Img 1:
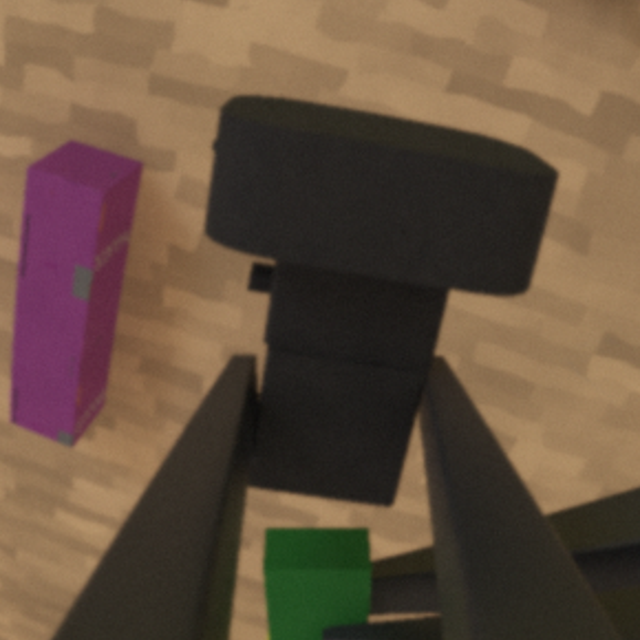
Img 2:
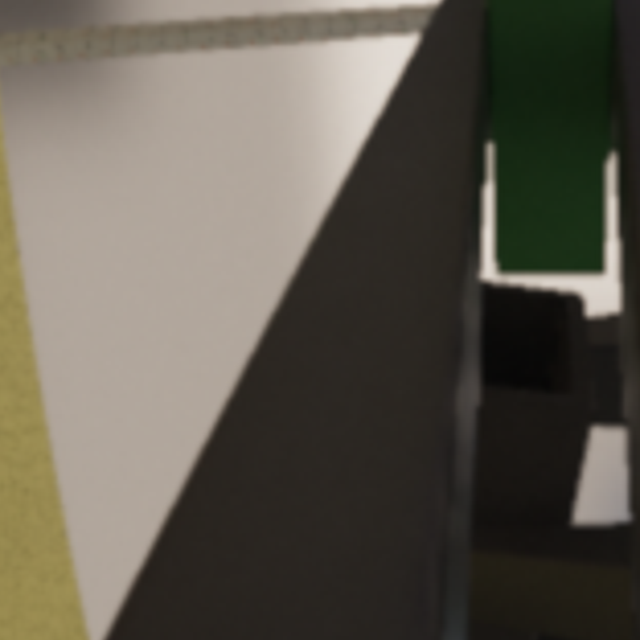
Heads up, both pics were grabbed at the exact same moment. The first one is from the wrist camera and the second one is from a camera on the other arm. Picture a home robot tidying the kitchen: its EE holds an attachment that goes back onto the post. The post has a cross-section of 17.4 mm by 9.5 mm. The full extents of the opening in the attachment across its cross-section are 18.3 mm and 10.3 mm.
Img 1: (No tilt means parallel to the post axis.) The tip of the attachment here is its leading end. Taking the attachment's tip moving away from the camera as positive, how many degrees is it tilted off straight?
-9°
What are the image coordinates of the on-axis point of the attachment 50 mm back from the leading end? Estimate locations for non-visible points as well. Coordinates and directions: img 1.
(384, 153)
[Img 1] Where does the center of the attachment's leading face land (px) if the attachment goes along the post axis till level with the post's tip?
(321, 533)
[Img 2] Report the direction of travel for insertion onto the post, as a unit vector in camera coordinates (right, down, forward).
[0.00, -0.88, -0.47]
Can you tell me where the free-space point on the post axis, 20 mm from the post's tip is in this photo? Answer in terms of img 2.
(550, 386)
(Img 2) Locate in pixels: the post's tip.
(550, 216)
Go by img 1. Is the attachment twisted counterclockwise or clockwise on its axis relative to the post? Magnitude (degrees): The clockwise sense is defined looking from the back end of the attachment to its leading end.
Clockwise, 1°
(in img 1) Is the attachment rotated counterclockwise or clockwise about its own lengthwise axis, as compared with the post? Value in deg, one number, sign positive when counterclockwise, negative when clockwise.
-1
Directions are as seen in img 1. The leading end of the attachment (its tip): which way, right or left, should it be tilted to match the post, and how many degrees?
Right, 10°
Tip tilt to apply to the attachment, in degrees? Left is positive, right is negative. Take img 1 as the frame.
-10°
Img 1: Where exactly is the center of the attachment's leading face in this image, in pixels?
(320, 473)
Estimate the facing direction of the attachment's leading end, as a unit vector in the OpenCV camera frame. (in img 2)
[0.15, -0.94, -0.30]
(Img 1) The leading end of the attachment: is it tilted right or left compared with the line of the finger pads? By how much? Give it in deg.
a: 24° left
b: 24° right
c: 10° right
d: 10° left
d
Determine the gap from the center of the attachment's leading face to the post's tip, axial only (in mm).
13 mm
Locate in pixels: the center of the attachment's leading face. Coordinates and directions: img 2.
(514, 337)
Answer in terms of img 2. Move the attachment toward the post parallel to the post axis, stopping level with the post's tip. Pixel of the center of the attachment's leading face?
(512, 220)
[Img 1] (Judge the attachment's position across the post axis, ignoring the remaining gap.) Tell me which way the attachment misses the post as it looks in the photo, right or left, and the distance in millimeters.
Right, 1 millimeter
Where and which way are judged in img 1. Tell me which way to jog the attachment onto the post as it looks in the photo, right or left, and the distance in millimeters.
Left, 1 millimeter
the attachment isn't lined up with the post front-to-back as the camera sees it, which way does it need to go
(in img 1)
forward, toward the camera
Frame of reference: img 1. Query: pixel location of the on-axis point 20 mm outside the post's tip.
(315, 454)
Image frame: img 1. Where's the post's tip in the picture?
(317, 547)
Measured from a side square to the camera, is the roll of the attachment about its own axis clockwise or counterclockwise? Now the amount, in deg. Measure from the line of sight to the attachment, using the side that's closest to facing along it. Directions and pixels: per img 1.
Counterclockwise, 6°
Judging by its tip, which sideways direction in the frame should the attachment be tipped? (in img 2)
Left
